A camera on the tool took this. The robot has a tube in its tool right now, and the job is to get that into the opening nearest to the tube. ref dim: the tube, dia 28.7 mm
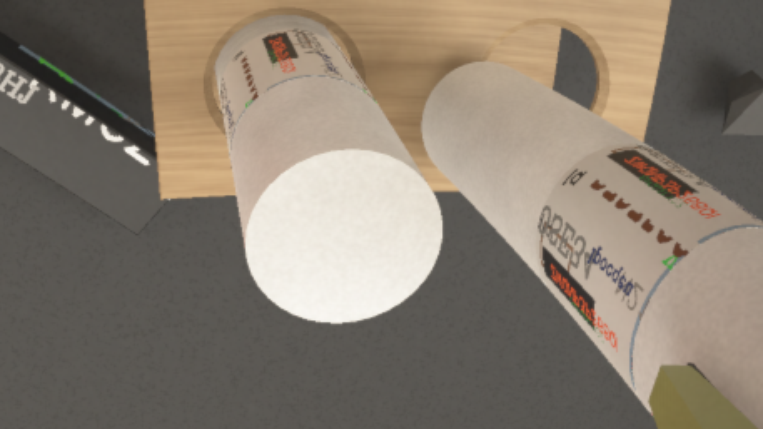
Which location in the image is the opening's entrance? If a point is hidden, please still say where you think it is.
(543, 90)
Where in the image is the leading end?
(481, 123)
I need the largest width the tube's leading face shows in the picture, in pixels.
113 px
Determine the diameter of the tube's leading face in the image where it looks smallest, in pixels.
105 px
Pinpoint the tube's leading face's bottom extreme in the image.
(473, 178)
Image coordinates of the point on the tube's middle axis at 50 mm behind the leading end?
(585, 204)
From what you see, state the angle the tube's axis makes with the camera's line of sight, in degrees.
26°
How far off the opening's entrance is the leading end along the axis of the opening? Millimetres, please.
6.4 mm
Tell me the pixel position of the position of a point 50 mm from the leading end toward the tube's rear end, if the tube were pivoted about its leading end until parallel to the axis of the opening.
(575, 238)
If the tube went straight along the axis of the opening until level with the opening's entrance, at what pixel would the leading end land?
(472, 112)
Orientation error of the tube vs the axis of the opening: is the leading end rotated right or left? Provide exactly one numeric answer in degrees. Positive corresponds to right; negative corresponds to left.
0
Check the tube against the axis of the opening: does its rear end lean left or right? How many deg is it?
0°
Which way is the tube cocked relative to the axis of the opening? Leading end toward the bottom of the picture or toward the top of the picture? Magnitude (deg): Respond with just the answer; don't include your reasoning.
Down, 7°
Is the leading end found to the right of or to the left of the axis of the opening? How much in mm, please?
Left, 16.5 mm
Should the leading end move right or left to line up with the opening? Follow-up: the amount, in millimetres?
Right, 16.5 mm
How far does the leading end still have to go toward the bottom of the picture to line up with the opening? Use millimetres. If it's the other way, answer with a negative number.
-7.4
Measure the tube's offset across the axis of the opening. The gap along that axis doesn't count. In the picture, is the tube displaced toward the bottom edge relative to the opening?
Yes
